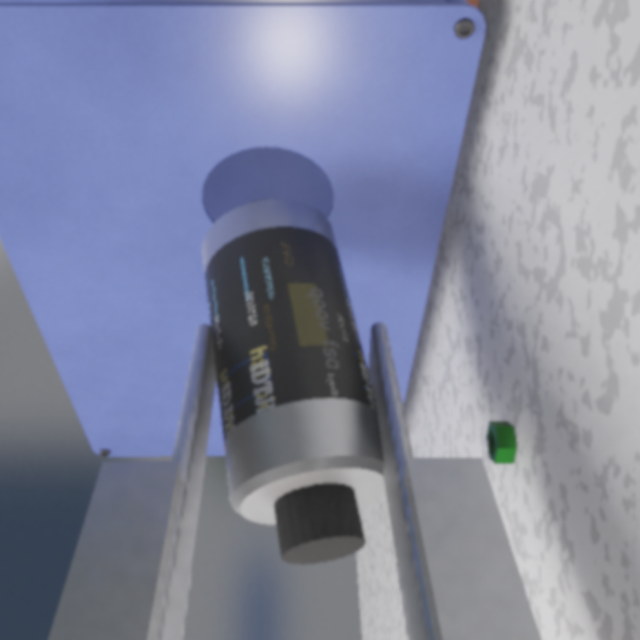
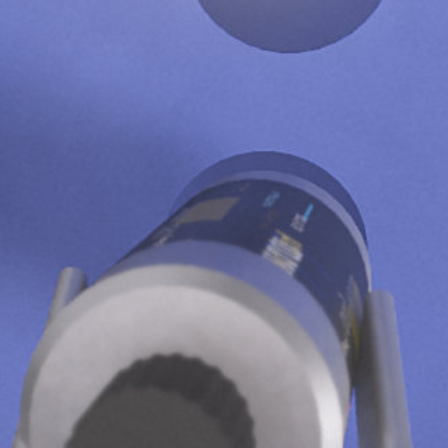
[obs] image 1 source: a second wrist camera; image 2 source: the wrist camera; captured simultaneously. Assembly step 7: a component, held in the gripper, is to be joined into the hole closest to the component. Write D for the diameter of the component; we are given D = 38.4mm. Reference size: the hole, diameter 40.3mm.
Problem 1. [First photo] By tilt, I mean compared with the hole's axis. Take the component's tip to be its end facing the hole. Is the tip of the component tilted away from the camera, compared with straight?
No
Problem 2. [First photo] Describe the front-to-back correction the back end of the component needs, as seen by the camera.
Leaning toward the camera
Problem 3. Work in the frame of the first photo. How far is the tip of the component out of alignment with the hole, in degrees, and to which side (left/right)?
8.9 degrees, left
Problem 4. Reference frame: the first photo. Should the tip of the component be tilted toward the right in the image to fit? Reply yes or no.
yes
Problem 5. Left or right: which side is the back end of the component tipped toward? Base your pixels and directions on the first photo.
Right
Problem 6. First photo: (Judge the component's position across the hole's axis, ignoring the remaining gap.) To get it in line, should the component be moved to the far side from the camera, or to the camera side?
To the camera side, 1.1 mm.
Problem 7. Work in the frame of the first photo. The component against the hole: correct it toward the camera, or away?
toward the camera
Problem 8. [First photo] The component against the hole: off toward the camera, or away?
away
